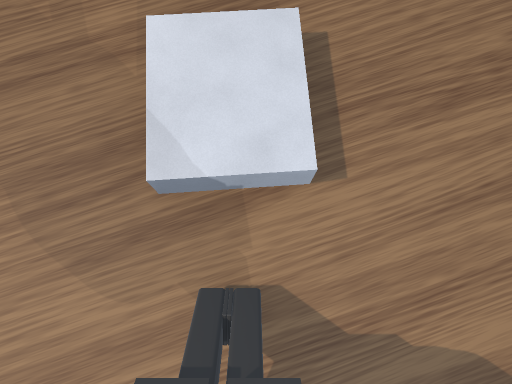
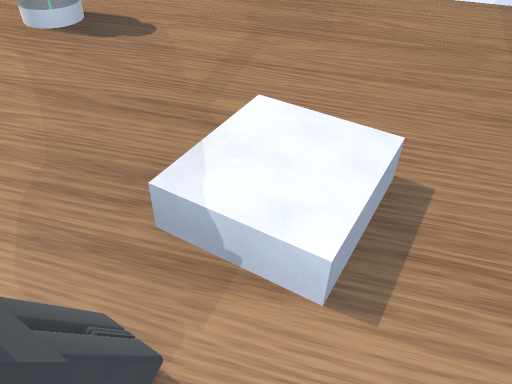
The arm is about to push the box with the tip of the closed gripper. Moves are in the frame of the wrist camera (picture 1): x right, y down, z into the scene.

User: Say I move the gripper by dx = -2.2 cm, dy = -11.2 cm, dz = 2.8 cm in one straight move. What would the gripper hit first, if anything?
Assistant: The box

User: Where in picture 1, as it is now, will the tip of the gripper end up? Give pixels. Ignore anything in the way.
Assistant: (192, 75)
